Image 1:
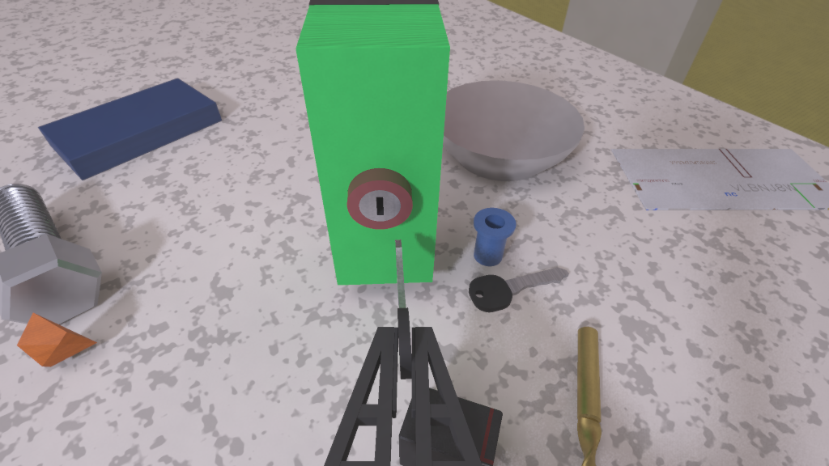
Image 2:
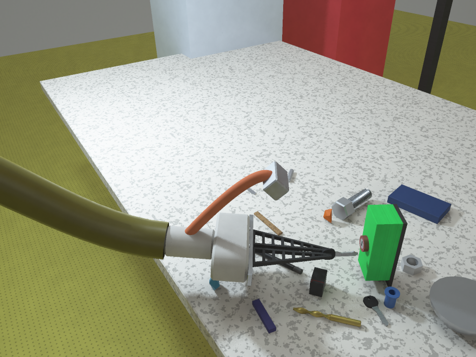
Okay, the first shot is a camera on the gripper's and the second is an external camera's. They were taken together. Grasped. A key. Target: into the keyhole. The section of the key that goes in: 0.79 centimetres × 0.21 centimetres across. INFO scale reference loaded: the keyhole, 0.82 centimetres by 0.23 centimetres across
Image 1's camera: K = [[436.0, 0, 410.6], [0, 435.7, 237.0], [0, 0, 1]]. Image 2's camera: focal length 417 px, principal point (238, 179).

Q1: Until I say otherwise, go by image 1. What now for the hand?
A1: Move the key 5.9 mm left and 12.0 mm towards the camera. Then push it straight in.
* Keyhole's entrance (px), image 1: (380, 206)
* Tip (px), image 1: (398, 242)
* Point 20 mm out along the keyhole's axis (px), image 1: (380, 250)
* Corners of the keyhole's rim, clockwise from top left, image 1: (375, 197), (383, 196), (383, 215), (377, 215)
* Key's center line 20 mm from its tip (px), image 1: (400, 287)
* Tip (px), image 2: (357, 253)
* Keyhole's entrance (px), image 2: (361, 243)
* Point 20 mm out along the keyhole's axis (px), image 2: (347, 244)
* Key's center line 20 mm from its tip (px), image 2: (343, 253)
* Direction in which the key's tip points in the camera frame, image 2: [1.00, -0.03, 0.01]
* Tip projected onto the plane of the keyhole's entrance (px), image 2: (361, 253)
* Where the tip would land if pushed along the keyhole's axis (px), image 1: (397, 231)
